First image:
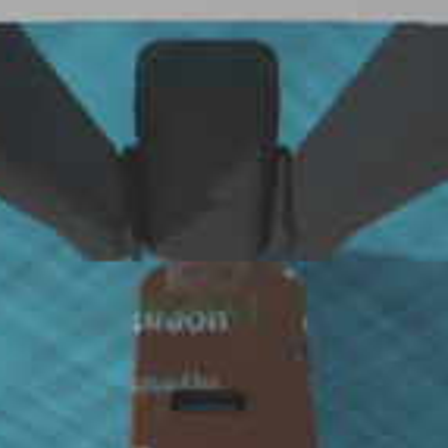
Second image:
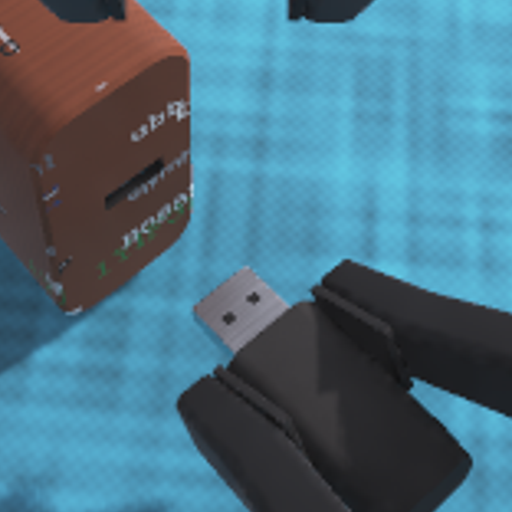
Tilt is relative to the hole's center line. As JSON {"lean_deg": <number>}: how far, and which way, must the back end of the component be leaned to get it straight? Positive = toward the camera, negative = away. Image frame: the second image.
{"lean_deg": -7.6}

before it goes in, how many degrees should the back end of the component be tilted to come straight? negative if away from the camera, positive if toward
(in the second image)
-7.6°

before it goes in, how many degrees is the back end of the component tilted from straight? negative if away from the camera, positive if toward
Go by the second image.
+7.6°

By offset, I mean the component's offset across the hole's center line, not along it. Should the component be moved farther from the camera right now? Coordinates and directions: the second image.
No

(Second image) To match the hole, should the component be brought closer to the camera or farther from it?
Closer

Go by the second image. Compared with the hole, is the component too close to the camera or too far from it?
Too far
